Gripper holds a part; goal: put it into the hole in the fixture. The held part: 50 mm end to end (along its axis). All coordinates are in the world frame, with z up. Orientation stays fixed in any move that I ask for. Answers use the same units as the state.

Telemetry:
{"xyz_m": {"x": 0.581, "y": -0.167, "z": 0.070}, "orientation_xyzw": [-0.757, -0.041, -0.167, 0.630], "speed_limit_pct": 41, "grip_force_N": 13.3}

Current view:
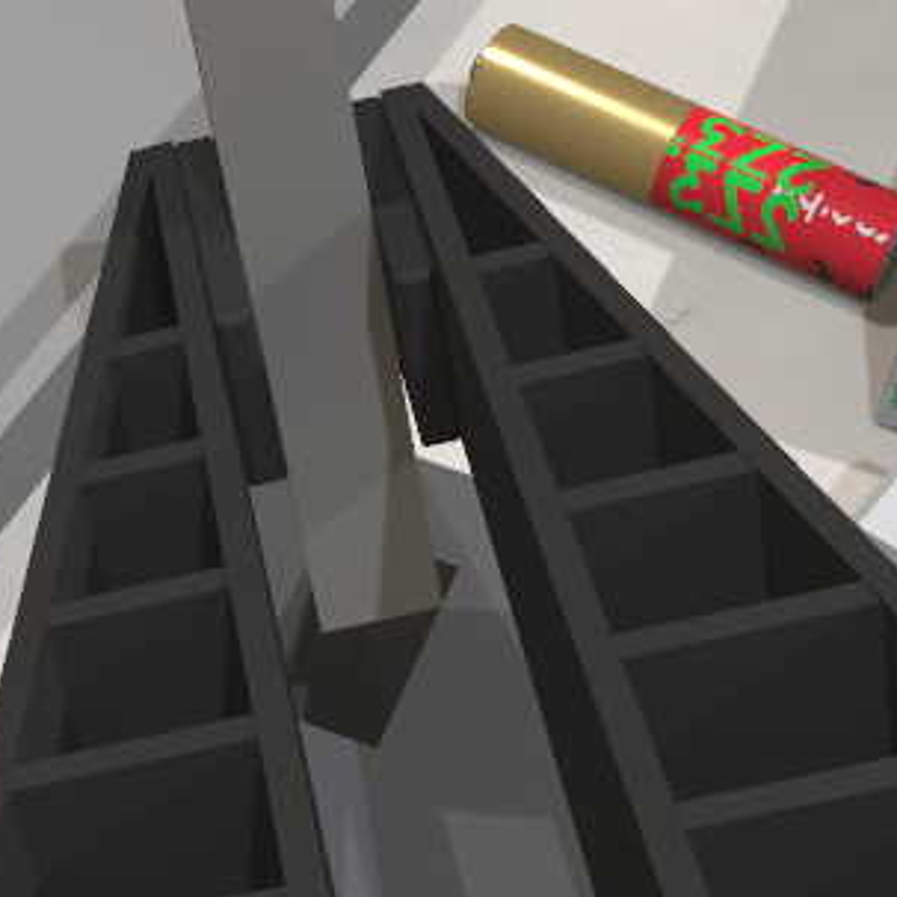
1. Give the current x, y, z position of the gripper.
{"x": 0.581, "y": -0.167, "z": 0.070}
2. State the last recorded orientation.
[-0.757, -0.041, -0.167, 0.630]
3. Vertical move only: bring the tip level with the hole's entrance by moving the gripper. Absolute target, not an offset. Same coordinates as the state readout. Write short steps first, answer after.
Now at {"x": 0.581, "y": -0.167, "z": 0.070}
Move by {"x": 0.000, "y": 0.000, "z": -0.012}
x: 0.581 + 0.000 = 0.581
y: -0.167 + 0.000 = -0.167
z: 0.070 - 0.012 = 0.058
Answer: {"x": 0.581, "y": -0.167, "z": 0.058}
